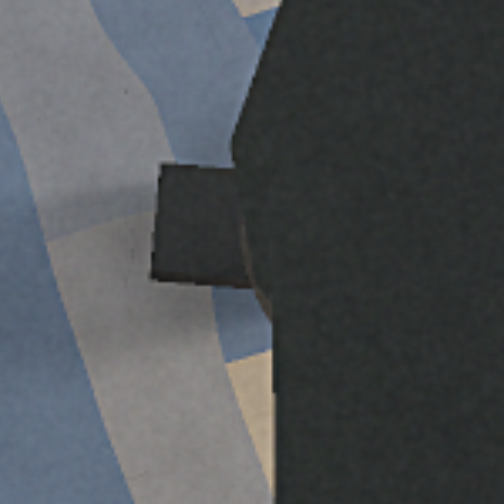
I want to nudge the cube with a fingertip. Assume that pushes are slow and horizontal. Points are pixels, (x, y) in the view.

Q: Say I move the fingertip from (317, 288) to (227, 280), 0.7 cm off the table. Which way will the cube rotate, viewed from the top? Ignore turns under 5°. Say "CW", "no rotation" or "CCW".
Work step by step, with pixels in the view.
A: In the view, it goes mostly left.
The center of mass is at (207, 228).
The push's line passes below the center of mass.
Pushing left, below the center of mass, turns it clockwise.
Answer: CW
